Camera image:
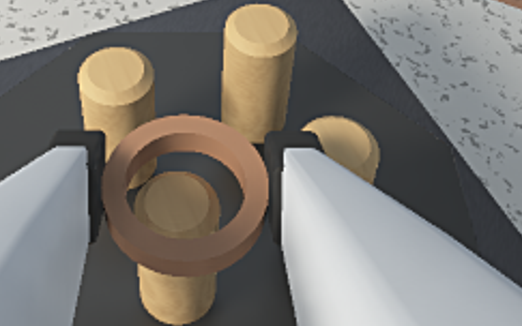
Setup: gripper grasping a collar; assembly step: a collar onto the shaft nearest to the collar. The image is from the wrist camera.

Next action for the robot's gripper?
It's lined up and straight, so slide it straight on.

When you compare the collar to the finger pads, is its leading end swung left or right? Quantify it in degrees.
0 degrees
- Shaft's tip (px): (176, 202)
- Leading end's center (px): (185, 200)
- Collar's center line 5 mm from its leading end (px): (185, 185)
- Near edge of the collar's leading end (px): (185, 278)
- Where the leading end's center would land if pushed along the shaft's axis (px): (185, 205)
